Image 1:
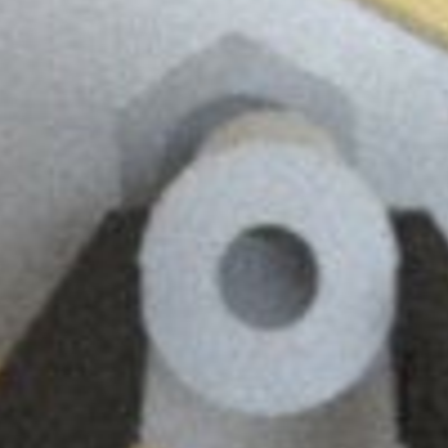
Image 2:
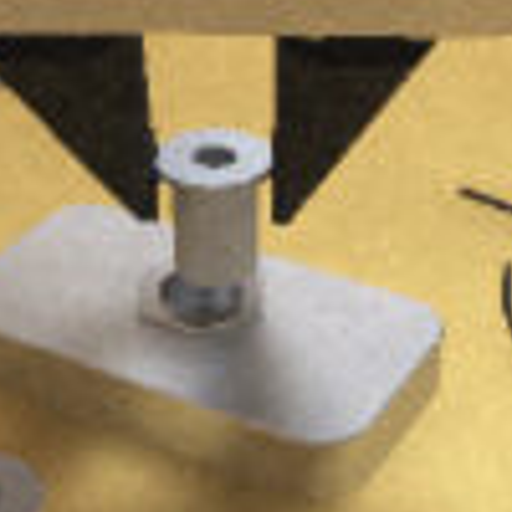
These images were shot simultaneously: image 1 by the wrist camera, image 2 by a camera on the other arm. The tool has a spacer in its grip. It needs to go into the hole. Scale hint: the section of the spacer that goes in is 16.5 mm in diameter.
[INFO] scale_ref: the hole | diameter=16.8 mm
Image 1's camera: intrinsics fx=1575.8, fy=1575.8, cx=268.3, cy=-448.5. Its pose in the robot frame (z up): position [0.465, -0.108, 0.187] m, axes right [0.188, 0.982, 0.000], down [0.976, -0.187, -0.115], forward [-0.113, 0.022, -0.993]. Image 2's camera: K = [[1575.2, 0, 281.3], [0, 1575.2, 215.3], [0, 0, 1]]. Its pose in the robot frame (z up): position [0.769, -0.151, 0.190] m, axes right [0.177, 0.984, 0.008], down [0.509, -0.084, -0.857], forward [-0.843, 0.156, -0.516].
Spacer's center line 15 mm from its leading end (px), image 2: x=215, y=198
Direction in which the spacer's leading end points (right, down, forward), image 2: [-0.01, 0.86, 0.52]
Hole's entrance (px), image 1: x=237, y=176
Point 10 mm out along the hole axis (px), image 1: x=235, y=204
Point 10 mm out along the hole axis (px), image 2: x=199, y=246
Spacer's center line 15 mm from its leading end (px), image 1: x=268, y=242

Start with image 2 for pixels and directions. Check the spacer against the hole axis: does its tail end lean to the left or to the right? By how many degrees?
0 degrees
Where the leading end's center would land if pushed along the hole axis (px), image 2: x=216, y=289
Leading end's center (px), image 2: x=216, y=264
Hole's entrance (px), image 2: x=200, y=289
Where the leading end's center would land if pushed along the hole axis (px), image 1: x=268, y=178

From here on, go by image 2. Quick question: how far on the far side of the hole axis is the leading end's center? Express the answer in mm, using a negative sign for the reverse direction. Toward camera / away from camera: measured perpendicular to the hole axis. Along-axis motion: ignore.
-0.4
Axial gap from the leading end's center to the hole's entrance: 6.1 mm
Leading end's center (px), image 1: x=268, y=195

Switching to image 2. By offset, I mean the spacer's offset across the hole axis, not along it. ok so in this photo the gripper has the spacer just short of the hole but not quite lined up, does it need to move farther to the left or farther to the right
farther to the left

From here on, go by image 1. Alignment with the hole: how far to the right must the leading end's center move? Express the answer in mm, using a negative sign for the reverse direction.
-3.3

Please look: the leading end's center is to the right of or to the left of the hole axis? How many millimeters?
Right, 3.3 mm
